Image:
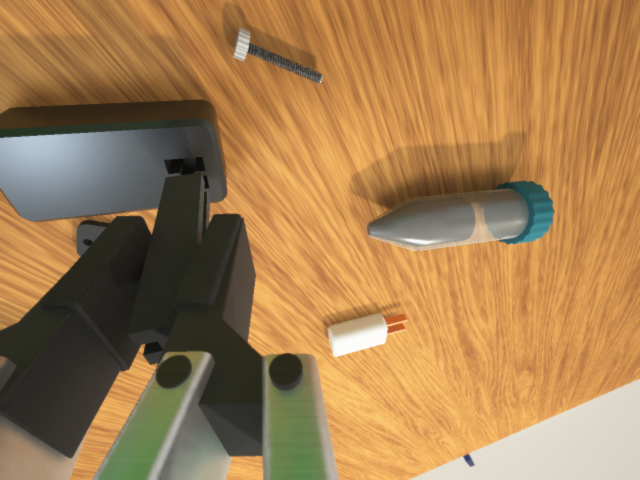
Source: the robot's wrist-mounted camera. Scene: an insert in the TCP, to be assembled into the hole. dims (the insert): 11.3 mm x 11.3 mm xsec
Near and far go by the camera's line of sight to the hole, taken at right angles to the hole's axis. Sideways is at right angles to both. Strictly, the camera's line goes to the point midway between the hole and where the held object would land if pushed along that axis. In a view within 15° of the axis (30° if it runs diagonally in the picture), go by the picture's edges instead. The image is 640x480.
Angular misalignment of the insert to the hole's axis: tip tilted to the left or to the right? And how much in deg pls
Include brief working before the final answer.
Tip at [188, 189]
50 mm back along its center line: [175, 302]
If it were straight, that would be at [175, 302]
The difference has a component of 0.0 px to the right
At about 4.9 px/mm, that's 0.0 / 4.9 = 0.0 mm
Its back end leans asin(0.0 / 50) = 0° that way
Answer: 0°

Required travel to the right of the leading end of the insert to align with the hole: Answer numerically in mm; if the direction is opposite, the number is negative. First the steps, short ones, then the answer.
Tip at [188, 189], hole at [187, 174]
Gap along the axis ≈ 10.0 mm
Pushed straight in, it lands at [190, 175]
Its miss has a component of 3.0 px to the right
Scale that way ≈ 3.0 px/mm
Offset = 3.0 / 3.0 = 1.0 mm
Answer: -1.0

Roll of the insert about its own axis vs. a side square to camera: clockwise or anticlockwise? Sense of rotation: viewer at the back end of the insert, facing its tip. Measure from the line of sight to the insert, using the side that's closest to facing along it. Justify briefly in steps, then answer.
Across its tip, its midline runs from [171, 192] to [205, 187]
Square to the camera, that would run from [170, 186] to [206, 192]
So it's rolled about 21° anticlockwise
Answer: Anticlockwise

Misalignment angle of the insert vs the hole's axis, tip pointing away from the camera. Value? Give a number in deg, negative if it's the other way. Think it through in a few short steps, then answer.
If it were straight, the insert would be seen about 30° from end-on
It's seen about 30° from end-on
Its back end leans 30 - 30 = 0°
Answer: 0

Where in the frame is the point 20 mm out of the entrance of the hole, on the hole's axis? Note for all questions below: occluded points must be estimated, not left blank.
[183, 204]
